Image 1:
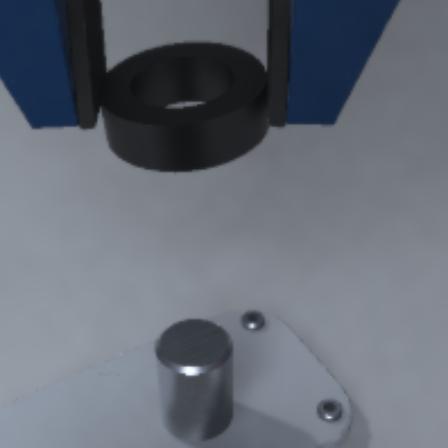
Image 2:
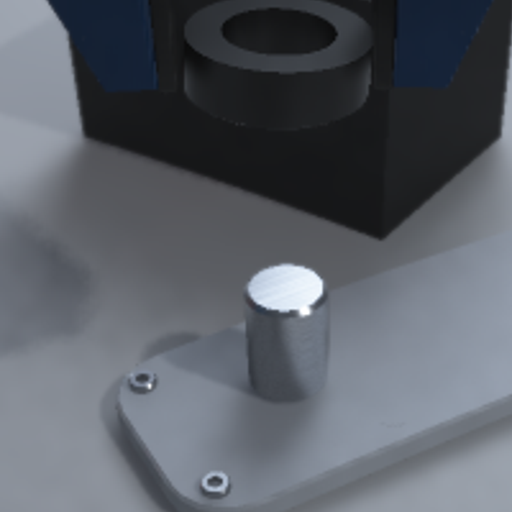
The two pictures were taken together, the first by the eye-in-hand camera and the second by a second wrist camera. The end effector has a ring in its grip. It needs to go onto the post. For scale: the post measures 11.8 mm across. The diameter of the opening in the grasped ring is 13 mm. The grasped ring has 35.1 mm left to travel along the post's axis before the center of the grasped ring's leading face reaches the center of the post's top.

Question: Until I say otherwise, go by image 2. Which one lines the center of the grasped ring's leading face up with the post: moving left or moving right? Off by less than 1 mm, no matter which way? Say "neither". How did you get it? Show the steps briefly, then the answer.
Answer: Leading end at (276, 86), post at (285, 287)
Gap along the axis ≈ 35.1 mm
Pushed straight on, it lands at (283, 313)
Its miss has a component of 3.0 px left
Scale that way ≈ 7.31 px/mm
Offset = 3.0 / 7.31 = 0.4 mm
=> neither

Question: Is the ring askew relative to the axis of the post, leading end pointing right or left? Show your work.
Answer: Leading end at (276, 86)
10 mm back along its center line: (280, 9)
If it were straight, that would be at (273, 9)
The difference has a component of 6.6 px right
At about 9.11 px/mm, that's 6.6 / 9.11 = 0.7 mm
Its back end leans asin(0.7 / 10) = 4° that way, so its leading end points left
=> left

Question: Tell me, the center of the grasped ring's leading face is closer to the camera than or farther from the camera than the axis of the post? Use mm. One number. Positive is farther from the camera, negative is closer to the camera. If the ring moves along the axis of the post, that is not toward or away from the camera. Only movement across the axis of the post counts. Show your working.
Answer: Image 2: leading end at (276, 86), post at (285, 287)
Image 1: leading end at (188, 127), post at (193, 342)
Let g be the gap along the axis, d the offset away from image 2's camera, and s the offset to the right in image 2
s ≈ -0.4 mm
In image 2 it looks 24.0 mm out along the axis: 0.79 g + 0.62 d = 24.0
In image 1 it looks 28.7 mm out along the axis: 0.7 g - 0.71 d = 28.7
Solving: g = 35.0 mm, d = -5.9 mm
=> -5.9

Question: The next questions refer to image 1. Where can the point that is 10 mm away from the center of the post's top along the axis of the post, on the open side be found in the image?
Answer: (191, 294)

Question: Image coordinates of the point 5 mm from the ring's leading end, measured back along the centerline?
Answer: (183, 95)

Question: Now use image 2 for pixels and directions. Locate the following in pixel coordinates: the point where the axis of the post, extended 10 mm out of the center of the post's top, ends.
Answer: (283, 229)

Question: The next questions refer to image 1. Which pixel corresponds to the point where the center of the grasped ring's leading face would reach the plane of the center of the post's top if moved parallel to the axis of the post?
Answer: (195, 316)
